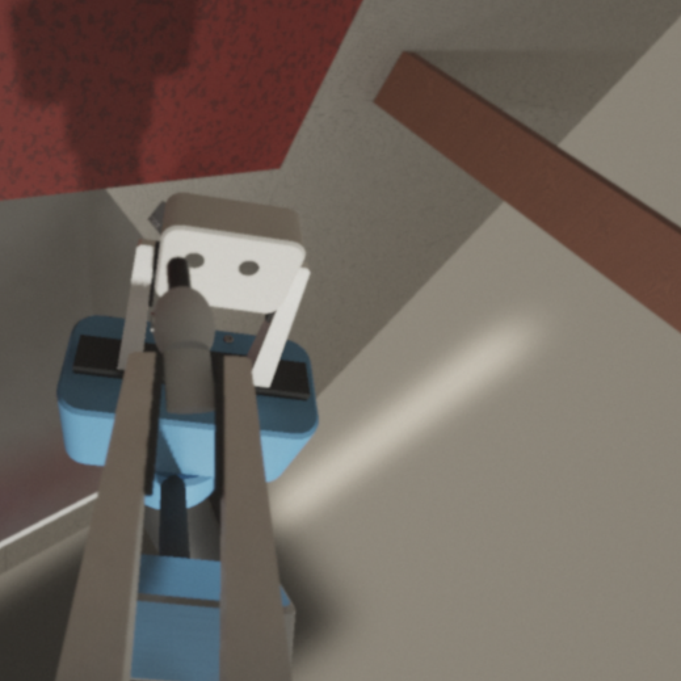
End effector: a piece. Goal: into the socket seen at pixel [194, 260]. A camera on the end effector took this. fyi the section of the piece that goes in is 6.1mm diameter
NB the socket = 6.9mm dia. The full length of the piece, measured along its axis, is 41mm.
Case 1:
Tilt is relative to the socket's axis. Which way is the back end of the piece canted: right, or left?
It's canted right.
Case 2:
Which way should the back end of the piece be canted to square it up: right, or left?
It should be canted left.
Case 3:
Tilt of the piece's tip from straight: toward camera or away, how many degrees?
Toward, 7.1°
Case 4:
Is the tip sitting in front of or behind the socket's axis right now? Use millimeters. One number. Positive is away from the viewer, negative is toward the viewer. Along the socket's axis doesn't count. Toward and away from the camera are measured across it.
-19
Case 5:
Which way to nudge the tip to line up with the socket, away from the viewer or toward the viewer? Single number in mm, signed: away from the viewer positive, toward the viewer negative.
19
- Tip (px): (177, 262)
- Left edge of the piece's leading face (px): (167, 262)
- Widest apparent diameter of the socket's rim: 22 px
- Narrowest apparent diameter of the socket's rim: 16 px
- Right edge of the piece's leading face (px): (186, 262)
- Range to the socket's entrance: 14.8 cm
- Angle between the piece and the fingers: 7.9 degrees
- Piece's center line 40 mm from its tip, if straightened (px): (164, 397)
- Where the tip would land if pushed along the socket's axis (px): (181, 211)
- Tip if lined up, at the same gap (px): (191, 310)
